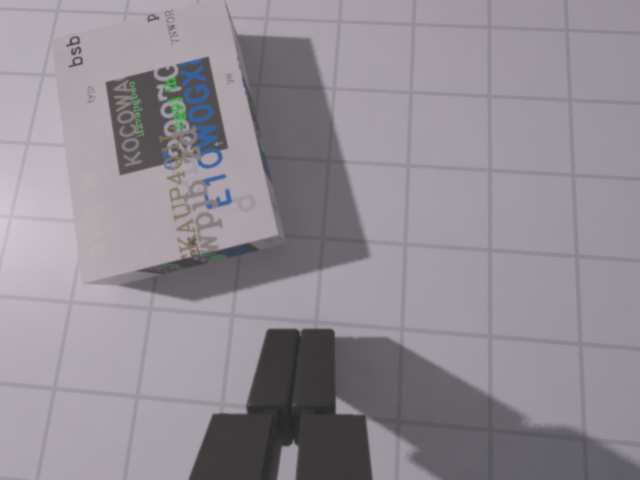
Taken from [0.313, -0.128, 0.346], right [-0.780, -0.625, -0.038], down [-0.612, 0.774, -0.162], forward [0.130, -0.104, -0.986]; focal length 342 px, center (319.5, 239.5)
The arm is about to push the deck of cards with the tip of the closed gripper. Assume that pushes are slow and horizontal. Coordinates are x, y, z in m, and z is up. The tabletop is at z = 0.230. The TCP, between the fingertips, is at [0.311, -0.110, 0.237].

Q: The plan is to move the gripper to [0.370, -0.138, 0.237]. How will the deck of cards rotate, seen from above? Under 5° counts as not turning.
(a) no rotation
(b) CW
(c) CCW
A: c

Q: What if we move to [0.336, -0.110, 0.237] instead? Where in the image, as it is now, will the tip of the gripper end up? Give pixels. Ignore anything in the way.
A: [240, 295]
